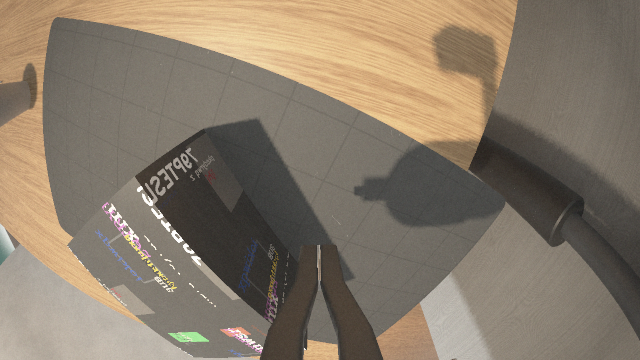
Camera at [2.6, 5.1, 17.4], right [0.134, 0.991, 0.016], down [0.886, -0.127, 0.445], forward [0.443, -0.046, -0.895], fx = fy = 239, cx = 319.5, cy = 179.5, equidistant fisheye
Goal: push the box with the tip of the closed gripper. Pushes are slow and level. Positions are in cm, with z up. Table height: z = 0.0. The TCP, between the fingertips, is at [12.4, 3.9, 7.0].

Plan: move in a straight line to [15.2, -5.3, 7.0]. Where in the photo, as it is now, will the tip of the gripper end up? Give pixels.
[203, 284]

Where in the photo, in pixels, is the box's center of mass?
[188, 270]

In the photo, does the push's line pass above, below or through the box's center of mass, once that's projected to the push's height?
Through it

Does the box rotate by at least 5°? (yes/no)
no

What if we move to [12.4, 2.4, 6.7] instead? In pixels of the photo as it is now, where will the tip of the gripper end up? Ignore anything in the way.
[294, 249]

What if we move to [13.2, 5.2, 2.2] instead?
[336, 214]

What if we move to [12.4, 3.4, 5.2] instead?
[310, 233]

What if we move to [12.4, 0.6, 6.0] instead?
[268, 244]

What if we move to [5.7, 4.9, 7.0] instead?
[321, 138]

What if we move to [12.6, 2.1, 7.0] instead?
[290, 256]

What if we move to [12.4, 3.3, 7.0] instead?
[308, 251]

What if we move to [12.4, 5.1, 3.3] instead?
[335, 213]
